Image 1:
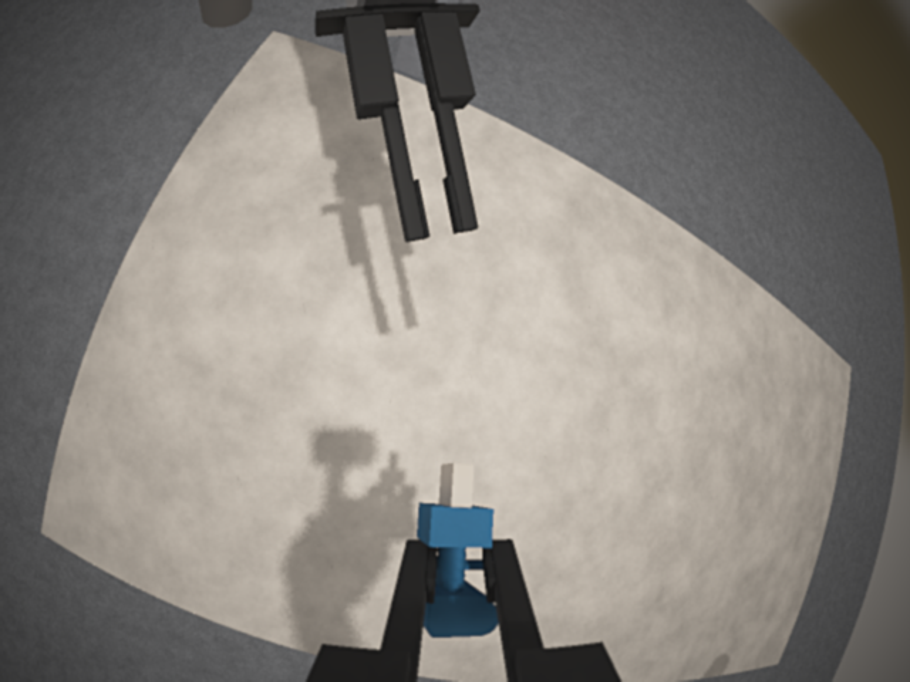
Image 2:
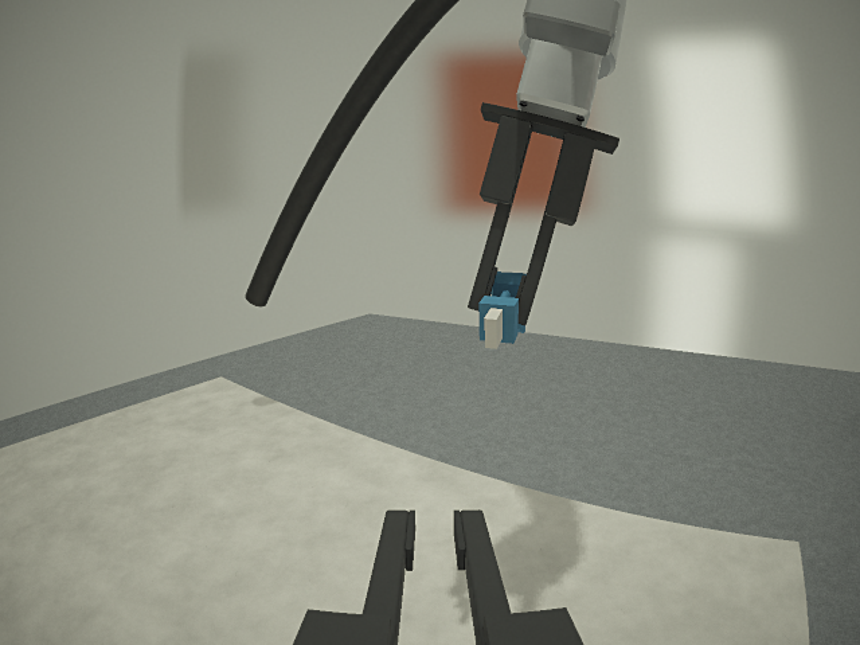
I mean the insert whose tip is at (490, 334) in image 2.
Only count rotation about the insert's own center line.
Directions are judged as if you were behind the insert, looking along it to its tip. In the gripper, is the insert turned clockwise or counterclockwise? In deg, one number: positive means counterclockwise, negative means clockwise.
-15
